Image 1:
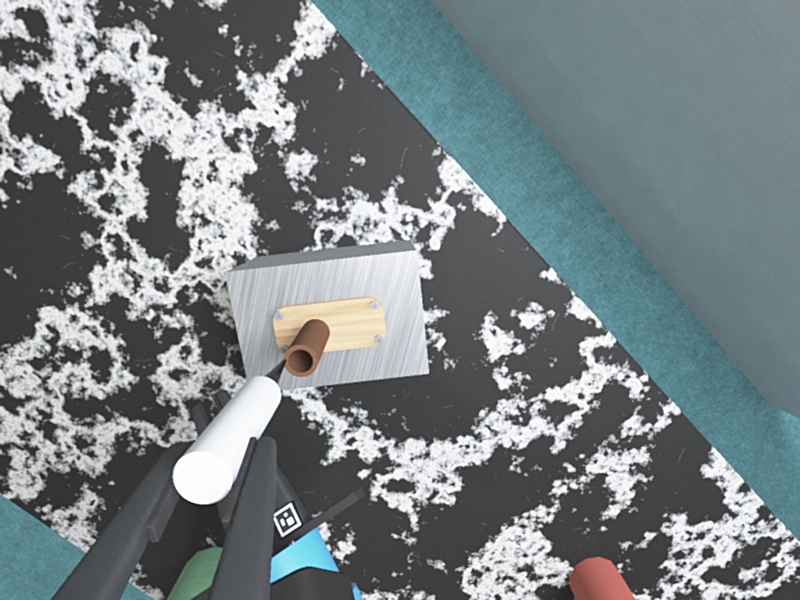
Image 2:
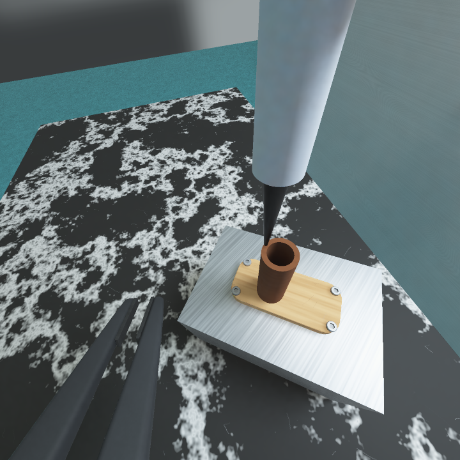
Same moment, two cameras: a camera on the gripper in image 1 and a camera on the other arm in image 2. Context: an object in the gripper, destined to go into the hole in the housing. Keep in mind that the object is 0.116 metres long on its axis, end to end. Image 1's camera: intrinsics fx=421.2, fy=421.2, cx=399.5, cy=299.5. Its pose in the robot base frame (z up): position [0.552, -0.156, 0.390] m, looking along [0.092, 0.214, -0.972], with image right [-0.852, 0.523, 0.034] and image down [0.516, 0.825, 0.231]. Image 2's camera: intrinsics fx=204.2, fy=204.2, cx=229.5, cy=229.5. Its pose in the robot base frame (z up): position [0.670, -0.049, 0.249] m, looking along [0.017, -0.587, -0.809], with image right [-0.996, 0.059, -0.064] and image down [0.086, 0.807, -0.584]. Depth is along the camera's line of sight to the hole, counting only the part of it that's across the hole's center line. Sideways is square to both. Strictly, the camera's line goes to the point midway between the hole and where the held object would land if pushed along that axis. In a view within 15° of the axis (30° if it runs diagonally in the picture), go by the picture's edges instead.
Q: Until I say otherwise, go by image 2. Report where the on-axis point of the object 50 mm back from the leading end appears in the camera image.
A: (278, 167)
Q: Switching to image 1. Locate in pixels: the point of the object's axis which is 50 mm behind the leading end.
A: (260, 395)
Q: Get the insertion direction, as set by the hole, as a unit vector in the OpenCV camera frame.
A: [-0.03, -0.23, 0.97]
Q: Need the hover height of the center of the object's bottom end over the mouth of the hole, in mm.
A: 1.7 mm
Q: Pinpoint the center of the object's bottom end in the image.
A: (284, 360)
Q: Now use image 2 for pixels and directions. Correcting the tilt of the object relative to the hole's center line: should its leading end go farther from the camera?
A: Yes
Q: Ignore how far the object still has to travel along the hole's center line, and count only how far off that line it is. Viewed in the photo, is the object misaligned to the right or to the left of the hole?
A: Left
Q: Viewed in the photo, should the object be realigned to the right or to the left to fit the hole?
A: Right
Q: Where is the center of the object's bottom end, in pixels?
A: (265, 244)
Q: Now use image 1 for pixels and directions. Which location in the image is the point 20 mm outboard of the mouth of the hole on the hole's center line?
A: (293, 374)
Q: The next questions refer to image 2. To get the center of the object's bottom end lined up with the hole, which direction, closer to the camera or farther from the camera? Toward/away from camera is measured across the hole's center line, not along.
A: Closer
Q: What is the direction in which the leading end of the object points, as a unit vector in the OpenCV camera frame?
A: [0.05, 0.61, 0.79]
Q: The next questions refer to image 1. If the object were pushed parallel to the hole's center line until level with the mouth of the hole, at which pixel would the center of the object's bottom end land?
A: (285, 359)
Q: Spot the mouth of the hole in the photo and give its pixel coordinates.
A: (300, 361)
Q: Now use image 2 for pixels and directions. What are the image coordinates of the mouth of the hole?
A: (280, 253)
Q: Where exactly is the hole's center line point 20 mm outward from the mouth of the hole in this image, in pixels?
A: (286, 232)
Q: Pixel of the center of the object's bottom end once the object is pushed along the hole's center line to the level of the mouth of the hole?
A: (265, 245)
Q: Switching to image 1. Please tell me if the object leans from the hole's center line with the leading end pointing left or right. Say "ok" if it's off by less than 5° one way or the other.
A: ok
